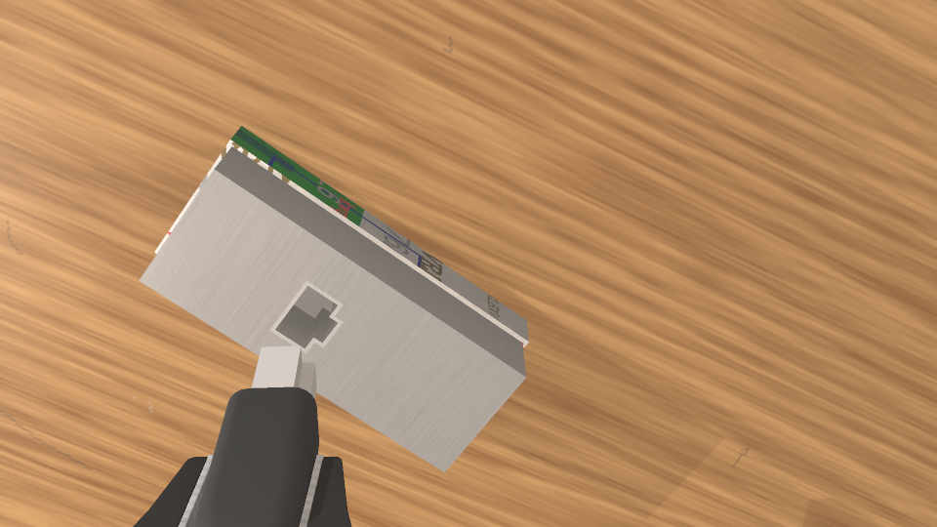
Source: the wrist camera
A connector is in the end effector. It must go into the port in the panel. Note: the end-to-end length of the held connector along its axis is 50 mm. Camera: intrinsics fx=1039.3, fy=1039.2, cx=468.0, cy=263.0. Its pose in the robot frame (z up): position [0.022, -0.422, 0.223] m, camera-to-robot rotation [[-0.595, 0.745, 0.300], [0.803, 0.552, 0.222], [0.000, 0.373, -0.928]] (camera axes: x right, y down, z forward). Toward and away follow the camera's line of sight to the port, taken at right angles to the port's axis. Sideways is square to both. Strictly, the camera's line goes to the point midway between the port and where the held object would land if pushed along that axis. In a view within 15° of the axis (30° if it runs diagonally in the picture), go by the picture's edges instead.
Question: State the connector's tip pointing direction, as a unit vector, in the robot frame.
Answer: [0.00, -0.07, -1.00]

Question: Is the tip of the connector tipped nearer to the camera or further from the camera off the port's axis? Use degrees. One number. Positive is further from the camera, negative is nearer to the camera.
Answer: -1

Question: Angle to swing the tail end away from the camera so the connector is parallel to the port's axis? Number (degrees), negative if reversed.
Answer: -1
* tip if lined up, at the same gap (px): (275, 406)

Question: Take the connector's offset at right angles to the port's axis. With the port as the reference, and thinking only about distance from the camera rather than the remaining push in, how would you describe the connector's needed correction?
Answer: Further from the camera

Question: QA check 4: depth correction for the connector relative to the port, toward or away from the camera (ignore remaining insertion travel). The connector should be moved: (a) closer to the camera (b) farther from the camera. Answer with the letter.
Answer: b
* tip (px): (283, 375)

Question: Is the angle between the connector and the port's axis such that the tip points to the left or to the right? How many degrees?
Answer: left, 4°

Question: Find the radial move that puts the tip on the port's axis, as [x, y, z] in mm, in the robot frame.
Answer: [6.0, 2.2, 0.0]

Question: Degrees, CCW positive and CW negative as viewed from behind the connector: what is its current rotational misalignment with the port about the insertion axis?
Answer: 37°

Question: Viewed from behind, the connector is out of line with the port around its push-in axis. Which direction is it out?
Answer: Counterclockwise
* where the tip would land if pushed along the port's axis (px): (313, 290)

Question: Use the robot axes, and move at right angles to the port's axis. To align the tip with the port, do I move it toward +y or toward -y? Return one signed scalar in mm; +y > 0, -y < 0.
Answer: 2.2
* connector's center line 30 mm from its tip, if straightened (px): (249, 473)
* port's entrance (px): (306, 317)
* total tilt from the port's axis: 4°
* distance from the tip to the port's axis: 6.4 mm
